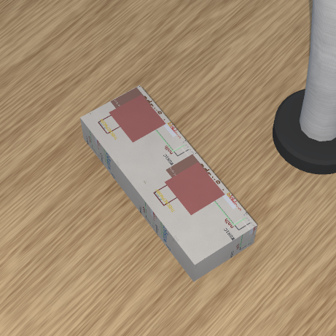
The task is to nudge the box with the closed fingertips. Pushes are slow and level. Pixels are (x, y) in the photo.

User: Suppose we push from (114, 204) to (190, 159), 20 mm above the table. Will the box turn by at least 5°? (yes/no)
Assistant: yes
